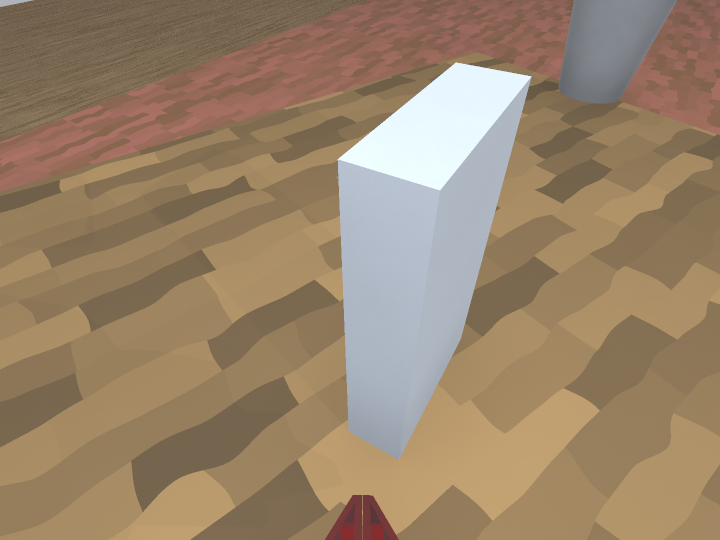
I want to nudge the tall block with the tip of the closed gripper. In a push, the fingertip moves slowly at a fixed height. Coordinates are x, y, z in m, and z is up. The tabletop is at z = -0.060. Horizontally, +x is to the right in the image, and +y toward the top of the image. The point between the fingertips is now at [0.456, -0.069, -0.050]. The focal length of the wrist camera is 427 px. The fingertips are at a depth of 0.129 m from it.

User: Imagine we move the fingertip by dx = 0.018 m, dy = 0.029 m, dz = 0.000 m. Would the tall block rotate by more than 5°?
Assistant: Yes.

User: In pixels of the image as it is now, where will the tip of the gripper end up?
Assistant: [414, 412]

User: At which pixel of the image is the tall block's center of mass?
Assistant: [423, 285]

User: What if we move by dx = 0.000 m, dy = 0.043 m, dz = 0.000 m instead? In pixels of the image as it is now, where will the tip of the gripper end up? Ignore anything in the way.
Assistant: [362, 378]

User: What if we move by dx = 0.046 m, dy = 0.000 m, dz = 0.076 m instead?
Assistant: [621, 357]
